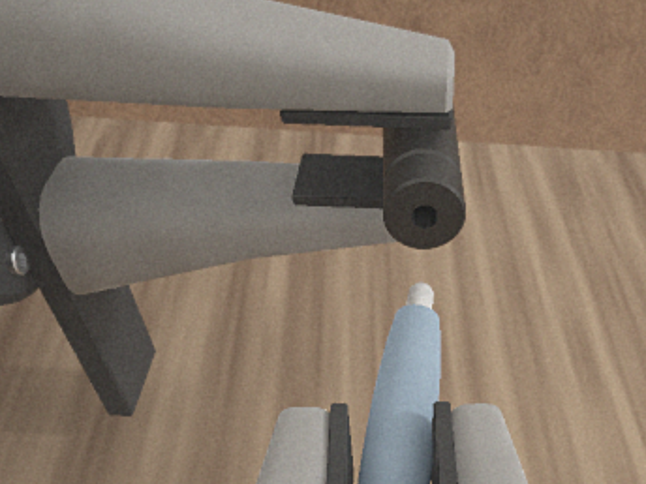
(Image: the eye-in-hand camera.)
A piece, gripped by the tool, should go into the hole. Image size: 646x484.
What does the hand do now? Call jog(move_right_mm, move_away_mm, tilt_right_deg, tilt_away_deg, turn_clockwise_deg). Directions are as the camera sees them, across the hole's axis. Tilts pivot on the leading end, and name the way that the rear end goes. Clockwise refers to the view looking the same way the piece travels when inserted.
jog(1.0, -3.2, 8, -5, 0)

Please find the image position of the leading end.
x=421, y=289

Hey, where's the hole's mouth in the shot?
x=424, y=217

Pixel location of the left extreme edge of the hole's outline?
x=411, y=217

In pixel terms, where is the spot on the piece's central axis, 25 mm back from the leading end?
x=399, y=442

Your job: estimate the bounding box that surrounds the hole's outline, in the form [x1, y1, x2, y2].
[411, 205, 438, 228]

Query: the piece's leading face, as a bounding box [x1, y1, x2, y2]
[411, 282, 431, 296]

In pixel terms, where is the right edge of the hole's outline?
x=438, y=216

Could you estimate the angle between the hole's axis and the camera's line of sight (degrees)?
35 degrees

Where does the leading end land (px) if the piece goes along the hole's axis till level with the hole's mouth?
x=418, y=235

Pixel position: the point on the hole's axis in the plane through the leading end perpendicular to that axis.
x=428, y=271
